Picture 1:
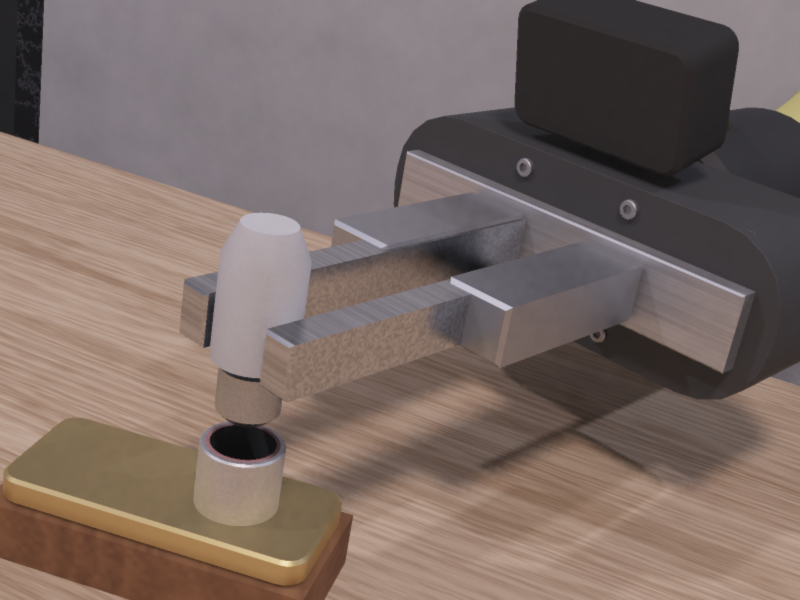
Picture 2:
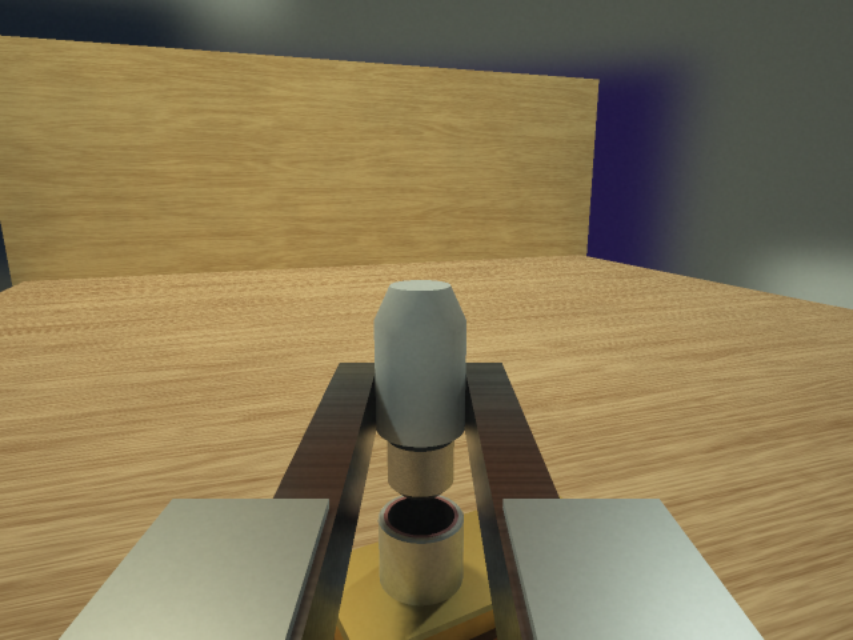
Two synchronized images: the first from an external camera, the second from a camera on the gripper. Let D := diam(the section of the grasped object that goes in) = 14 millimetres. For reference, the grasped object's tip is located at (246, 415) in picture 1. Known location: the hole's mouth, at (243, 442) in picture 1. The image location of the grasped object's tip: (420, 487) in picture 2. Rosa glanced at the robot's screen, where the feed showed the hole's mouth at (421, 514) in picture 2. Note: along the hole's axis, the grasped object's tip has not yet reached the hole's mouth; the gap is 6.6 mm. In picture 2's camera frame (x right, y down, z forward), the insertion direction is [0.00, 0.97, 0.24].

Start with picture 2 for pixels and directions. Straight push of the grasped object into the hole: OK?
Yes. It's lined up and straight, so guide it straight in.
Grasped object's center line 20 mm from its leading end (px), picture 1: (257, 331)
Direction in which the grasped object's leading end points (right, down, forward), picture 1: [-0.16, 0.91, 0.39]
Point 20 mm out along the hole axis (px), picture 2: (420, 429)
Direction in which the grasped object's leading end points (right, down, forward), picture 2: [0.00, 0.97, 0.24]
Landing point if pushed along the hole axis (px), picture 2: (420, 514)
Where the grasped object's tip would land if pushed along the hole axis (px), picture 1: (243, 442)
